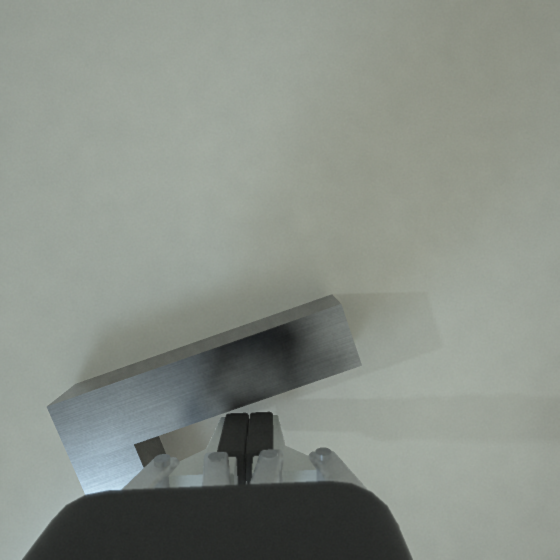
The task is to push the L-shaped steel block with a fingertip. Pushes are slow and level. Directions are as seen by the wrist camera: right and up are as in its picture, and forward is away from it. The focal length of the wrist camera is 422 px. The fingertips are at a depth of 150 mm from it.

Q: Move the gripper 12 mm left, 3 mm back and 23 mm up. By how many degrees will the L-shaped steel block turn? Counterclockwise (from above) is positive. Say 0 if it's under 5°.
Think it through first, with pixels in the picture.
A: The push goes from (249, 428) to (215, 364).
In the picture, it goes mostly up.
The center of mass is at (186, 412).
The push's line passes right of the center of mass.
Pushing up, right of the center of mass, turns it counterclockwise.
Answer: 19
